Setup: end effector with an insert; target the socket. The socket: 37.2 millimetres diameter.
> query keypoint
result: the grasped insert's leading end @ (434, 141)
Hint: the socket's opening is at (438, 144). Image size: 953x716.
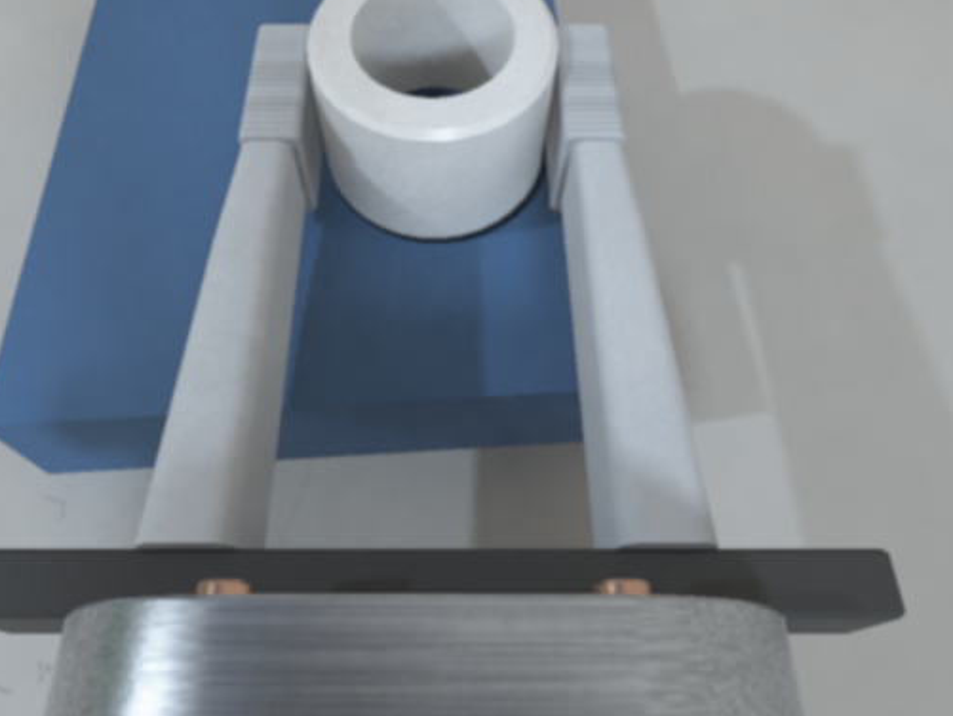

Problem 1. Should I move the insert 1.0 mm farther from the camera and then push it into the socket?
Yes. It's already straight, so go ahead.

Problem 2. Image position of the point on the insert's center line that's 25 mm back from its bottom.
(432, 41)

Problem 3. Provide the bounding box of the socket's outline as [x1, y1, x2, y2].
[327, 59, 549, 243]

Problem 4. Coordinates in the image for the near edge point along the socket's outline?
(440, 243)

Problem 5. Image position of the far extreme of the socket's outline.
(436, 59)

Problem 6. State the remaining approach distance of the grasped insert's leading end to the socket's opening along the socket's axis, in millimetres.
2.1 mm

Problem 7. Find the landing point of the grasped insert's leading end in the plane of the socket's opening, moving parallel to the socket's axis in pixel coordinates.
(435, 149)

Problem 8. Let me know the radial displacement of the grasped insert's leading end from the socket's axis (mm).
1.1 mm
